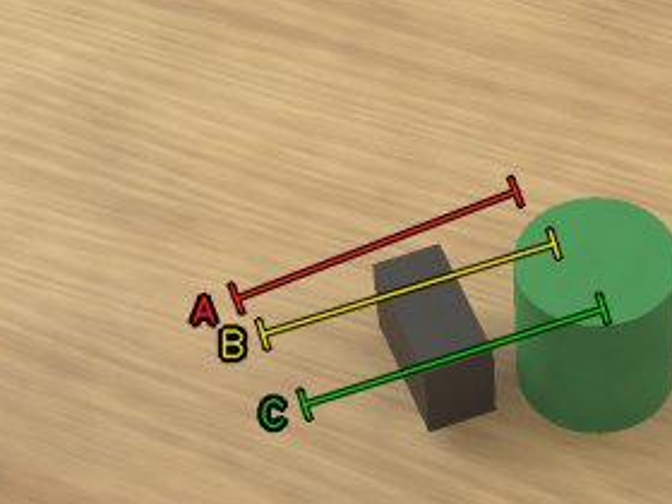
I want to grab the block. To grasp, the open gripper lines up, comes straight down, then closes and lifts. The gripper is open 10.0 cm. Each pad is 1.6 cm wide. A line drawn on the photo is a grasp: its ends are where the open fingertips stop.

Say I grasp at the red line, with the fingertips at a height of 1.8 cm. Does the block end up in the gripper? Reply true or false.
false
